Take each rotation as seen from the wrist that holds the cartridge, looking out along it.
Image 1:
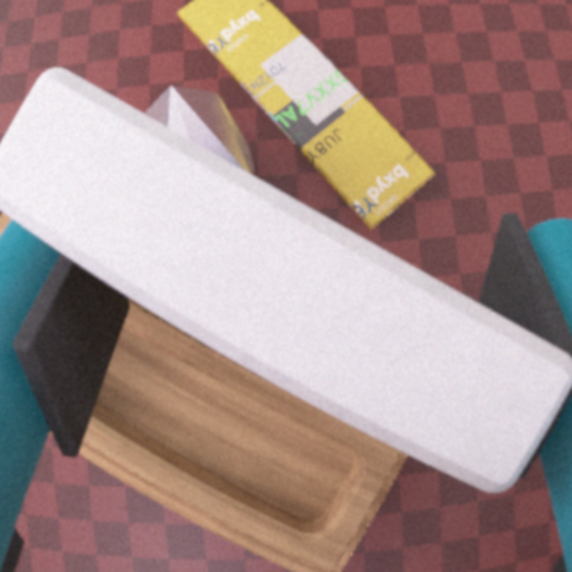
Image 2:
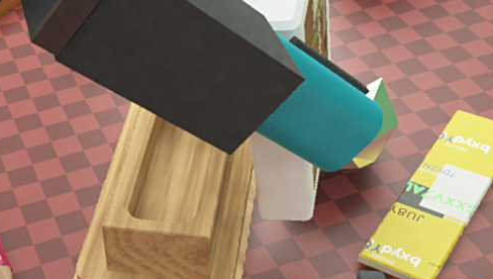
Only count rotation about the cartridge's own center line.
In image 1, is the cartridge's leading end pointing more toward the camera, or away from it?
away

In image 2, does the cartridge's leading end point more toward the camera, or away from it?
away

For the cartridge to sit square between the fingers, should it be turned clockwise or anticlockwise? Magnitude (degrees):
anticlockwise, 27°
